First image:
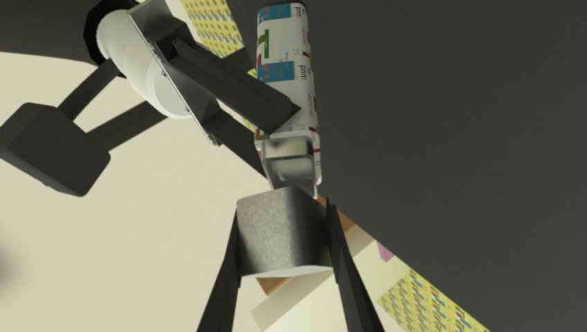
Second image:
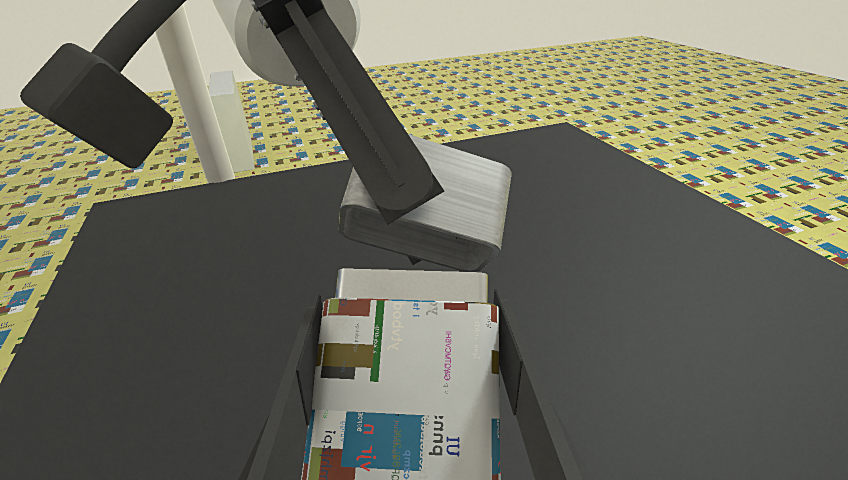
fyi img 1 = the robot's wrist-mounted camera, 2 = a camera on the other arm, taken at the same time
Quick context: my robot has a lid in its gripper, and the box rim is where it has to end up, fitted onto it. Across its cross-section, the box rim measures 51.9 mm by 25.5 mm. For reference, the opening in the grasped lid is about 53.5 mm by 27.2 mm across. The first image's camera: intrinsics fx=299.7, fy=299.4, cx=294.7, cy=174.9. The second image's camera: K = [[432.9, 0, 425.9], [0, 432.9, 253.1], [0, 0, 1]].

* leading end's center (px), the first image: [287, 206]
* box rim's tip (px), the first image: [292, 182]
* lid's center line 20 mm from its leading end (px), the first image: [292, 244]
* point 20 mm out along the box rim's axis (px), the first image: [294, 216]
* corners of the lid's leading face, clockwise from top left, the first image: [230, 200], [295, 183], [330, 210], [281, 221]
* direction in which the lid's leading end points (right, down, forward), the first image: [-0.14, -0.92, 0.36]
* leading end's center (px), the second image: [416, 241]
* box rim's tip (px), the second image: [414, 280]
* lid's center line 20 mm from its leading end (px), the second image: [426, 195]
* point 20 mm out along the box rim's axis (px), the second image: [417, 230]
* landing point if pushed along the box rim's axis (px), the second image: [414, 278]
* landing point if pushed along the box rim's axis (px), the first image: [286, 182]
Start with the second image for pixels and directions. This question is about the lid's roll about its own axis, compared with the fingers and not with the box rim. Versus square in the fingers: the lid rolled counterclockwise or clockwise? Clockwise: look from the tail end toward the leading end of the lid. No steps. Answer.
counterclockwise
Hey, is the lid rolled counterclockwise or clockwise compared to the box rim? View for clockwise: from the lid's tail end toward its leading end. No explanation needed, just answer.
counterclockwise
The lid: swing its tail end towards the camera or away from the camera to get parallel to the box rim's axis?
towards
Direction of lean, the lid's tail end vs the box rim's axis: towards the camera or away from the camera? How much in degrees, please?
4 degrees away
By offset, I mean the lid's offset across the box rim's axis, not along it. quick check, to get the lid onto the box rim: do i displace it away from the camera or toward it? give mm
away from the camera, 3.4 mm
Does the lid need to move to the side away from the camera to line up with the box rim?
Yes
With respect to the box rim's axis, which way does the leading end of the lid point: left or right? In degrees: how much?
9 degrees left
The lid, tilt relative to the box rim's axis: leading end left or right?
left
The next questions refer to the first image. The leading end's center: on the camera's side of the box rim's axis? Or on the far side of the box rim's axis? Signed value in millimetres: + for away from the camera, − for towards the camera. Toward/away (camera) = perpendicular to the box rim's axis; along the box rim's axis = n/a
0.5
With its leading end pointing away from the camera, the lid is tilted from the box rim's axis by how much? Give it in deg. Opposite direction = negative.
-8
